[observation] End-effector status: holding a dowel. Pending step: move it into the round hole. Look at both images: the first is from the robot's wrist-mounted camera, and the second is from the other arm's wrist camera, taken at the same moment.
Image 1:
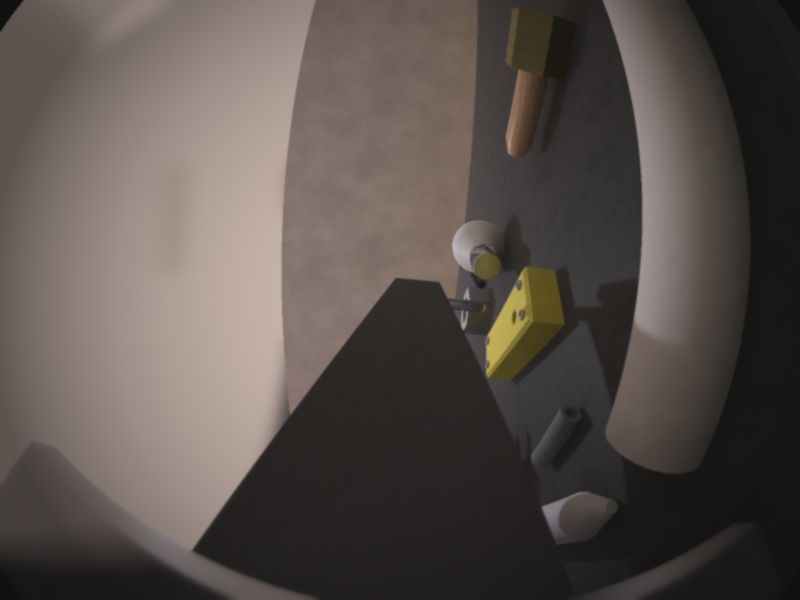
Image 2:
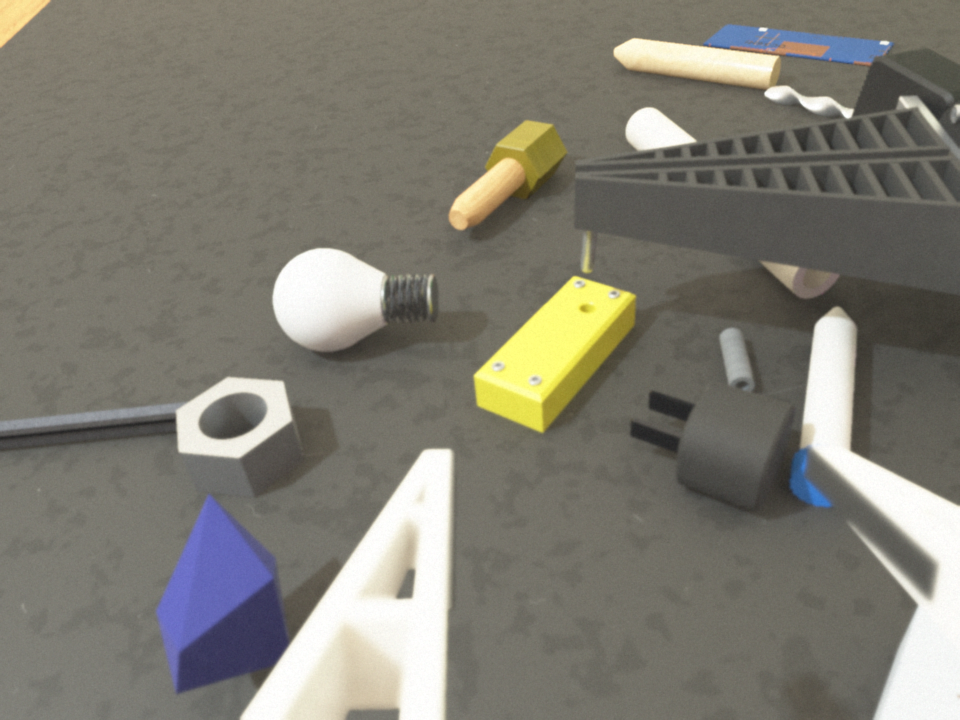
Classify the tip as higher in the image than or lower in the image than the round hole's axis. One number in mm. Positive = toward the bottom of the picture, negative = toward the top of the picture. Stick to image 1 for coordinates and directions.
-2.6
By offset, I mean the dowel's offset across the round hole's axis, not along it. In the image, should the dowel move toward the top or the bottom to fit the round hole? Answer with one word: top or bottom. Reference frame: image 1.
bottom
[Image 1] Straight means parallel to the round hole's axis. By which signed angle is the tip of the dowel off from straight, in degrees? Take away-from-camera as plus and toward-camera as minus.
+5°
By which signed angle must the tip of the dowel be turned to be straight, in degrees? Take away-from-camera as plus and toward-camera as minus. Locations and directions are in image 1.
-5°
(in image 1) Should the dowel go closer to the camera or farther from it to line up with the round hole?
Farther
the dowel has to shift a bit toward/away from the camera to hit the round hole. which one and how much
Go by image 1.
away, 1.1 mm
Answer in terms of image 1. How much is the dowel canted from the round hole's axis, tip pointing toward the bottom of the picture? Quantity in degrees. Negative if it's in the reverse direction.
0
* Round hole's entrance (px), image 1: (513, 317)
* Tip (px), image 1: (485, 307)
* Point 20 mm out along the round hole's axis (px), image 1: (465, 312)
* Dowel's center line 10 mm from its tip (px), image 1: (460, 304)
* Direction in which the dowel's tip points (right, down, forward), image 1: [0.99, 0.11, 0.01]
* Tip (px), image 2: (586, 271)
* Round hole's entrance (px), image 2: (587, 307)
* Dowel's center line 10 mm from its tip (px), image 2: (589, 244)
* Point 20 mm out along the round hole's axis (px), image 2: (587, 256)
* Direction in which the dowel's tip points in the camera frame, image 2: [0.00, 0.79, 0.62]
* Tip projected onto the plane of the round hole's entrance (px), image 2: (586, 302)
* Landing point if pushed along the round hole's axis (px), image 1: (515, 311)
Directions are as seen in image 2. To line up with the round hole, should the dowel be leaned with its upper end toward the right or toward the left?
Its upper end should be leaned toward the left.
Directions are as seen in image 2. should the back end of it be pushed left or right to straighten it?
left
